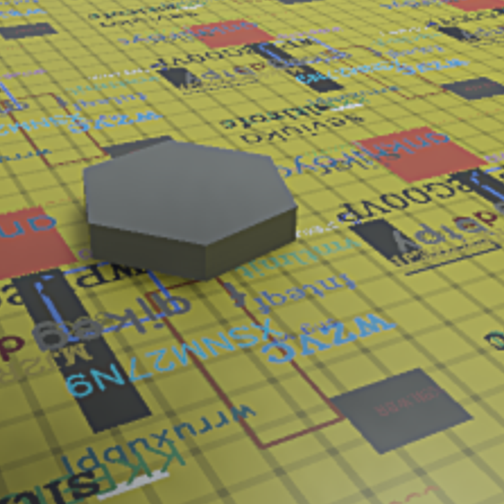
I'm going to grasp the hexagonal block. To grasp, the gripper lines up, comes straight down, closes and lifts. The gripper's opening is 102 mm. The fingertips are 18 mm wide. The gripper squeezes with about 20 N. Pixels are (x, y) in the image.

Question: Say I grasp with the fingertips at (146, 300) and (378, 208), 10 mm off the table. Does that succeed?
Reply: No
